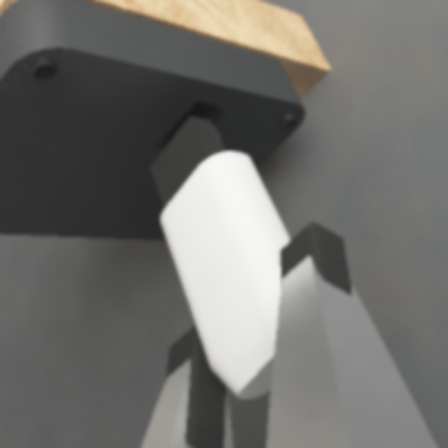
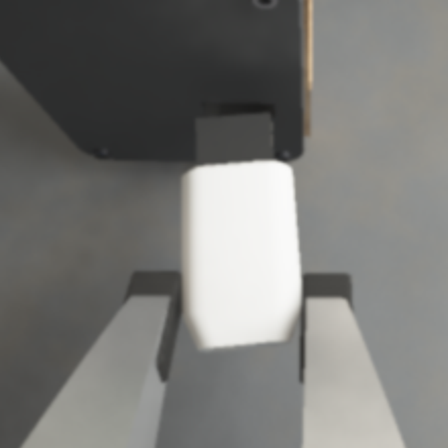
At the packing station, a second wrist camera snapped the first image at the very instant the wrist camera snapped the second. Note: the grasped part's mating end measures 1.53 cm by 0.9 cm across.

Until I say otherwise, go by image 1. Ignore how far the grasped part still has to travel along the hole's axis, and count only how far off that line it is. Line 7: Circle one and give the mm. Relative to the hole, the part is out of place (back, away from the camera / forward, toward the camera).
Forward, toward the camera, 2.2 mm
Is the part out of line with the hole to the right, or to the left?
left
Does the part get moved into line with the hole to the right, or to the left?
right
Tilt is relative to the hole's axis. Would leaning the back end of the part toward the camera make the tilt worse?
Yes
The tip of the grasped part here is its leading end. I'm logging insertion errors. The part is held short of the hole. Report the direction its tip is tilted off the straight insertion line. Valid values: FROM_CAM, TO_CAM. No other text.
FROM_CAM
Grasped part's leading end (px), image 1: [186, 144]
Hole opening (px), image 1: [192, 127]
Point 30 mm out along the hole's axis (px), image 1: [236, 260]
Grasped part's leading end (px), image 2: [235, 124]
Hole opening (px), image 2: [239, 112]
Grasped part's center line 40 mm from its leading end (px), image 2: [243, 314]
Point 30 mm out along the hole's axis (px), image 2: [230, 244]
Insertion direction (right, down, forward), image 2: [0.01, -0.92, 0.39]
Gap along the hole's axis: 4.5 mm
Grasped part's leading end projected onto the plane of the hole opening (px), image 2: [237, 105]
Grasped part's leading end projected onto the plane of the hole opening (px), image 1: [180, 126]
